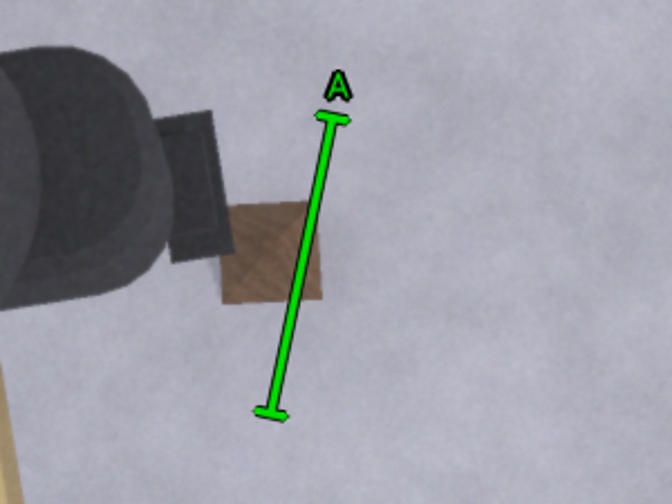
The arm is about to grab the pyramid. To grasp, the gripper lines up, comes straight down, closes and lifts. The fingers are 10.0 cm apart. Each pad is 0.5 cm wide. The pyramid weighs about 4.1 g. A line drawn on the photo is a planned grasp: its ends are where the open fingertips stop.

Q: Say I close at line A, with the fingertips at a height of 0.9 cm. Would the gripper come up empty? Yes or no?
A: Yes
